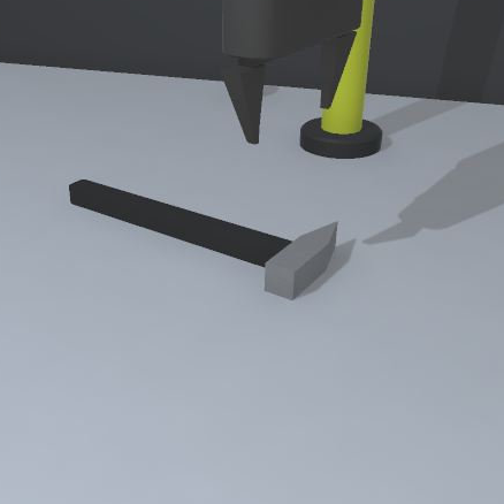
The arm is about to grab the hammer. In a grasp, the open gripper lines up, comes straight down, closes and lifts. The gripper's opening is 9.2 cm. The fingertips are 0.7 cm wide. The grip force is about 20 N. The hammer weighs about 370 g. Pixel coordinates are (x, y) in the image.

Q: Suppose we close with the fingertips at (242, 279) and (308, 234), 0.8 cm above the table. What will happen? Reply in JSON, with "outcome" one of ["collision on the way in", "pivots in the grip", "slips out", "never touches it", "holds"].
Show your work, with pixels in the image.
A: Way in: clear.
The fingers overlap it by 0.9 cm from their tips.
Width at the pads: 2.0 cm
Once gripped, the pads press on it head-on.
Weight: about 370 g
Center of mass: (282, 254), 0.6 cm horizontally from the middle of where it's gripped
The pads can hold that.
Answer: {"outcome": "holds"}
